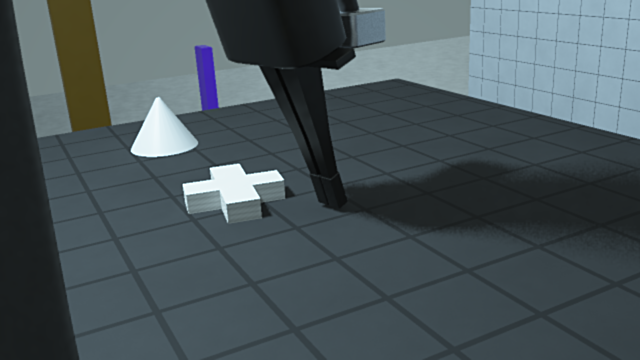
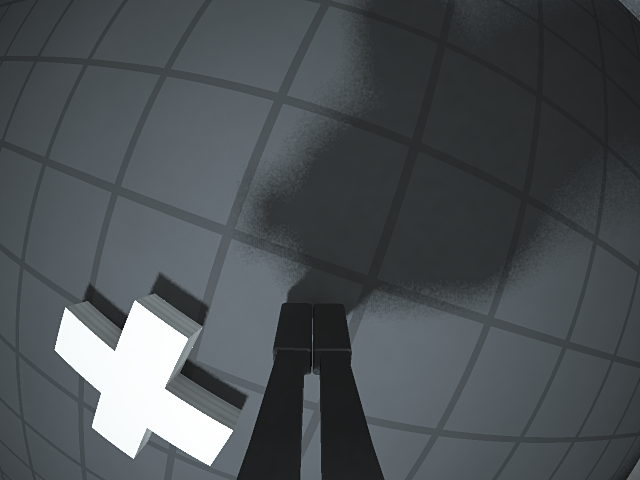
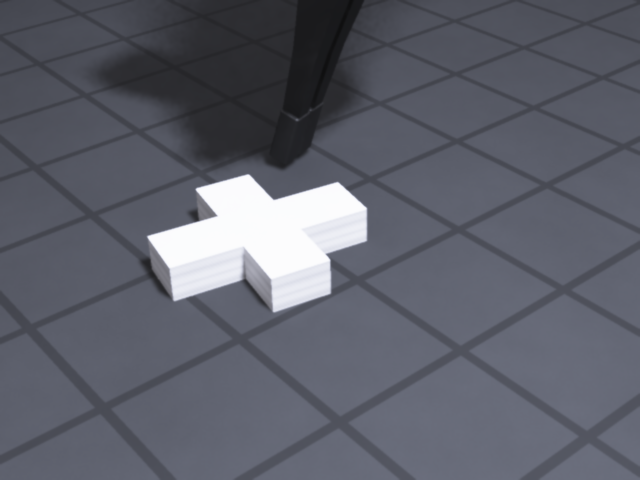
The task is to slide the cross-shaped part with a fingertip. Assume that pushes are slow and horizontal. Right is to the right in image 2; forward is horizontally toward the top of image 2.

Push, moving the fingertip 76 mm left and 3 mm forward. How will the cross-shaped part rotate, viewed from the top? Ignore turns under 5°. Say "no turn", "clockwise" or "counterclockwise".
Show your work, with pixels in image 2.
The push goes from (312, 315) to (126, 298).
In image 2, it goes mostly left.
The center of mass is at (139, 383).
The push's line passes above the center of mass.
Pushing left, above the center of mass, turns it counterclockwise.
Answer: counterclockwise
